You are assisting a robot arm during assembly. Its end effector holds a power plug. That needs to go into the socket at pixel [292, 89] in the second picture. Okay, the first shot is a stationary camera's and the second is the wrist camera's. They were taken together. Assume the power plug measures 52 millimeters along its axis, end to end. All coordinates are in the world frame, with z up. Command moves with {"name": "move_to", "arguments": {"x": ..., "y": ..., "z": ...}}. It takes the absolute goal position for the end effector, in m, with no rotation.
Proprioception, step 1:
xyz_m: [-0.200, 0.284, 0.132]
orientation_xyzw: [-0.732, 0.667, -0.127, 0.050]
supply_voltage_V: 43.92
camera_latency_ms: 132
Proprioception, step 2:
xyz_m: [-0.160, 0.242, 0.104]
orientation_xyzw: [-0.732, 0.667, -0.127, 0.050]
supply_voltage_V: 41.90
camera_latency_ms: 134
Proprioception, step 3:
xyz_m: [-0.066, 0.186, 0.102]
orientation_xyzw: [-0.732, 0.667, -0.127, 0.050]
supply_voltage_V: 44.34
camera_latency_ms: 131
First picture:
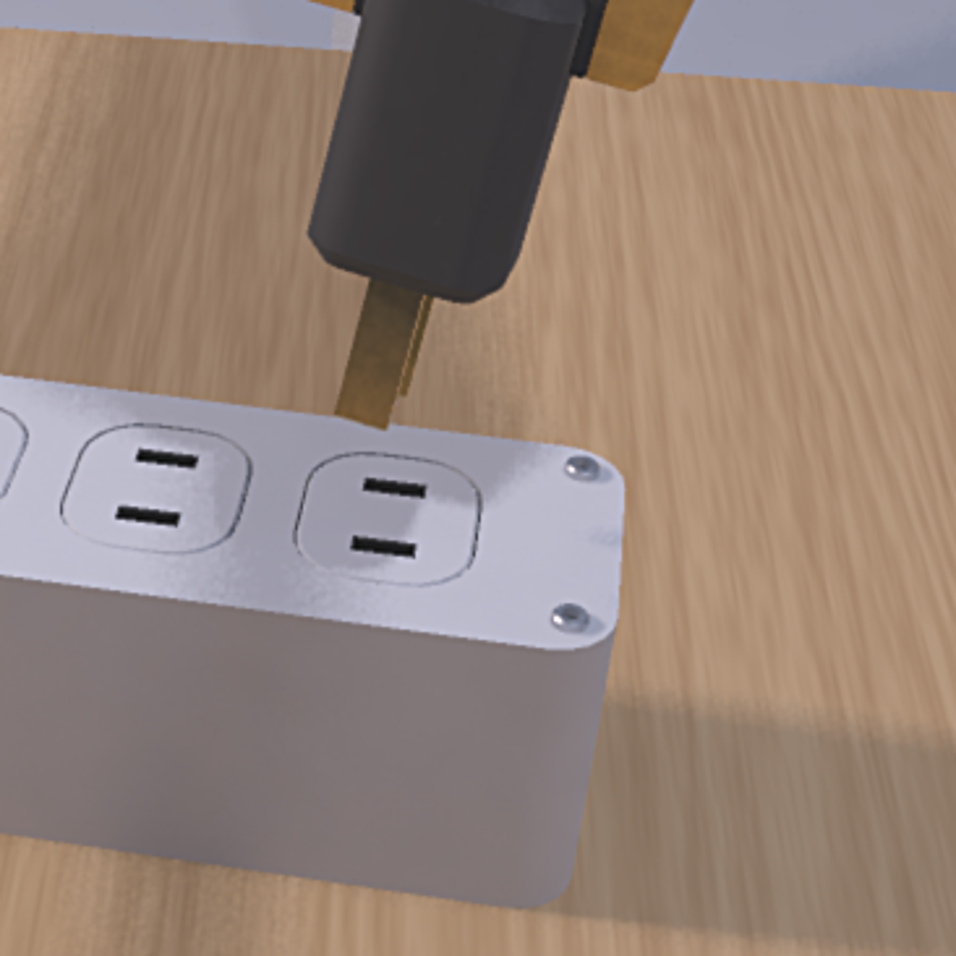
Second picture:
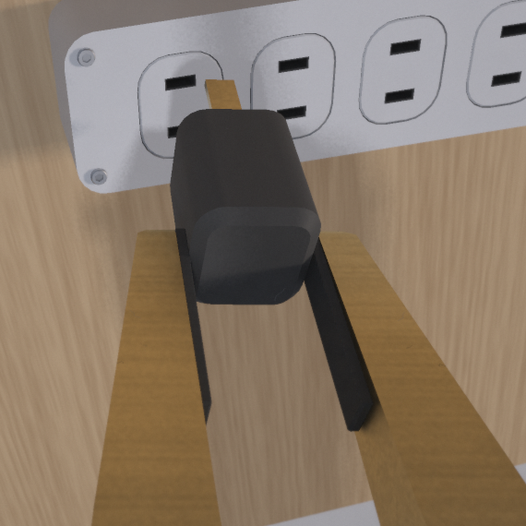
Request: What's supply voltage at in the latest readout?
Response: 44.34 V
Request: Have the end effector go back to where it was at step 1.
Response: {"name": "move_to", "arguments": {"x": -0.200, "y": 0.284, "z": 0.132}}
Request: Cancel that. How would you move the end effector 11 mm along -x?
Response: {"name": "move_to", "arguments": {"x": -0.077, "y": 0.186, "z": 0.102}}
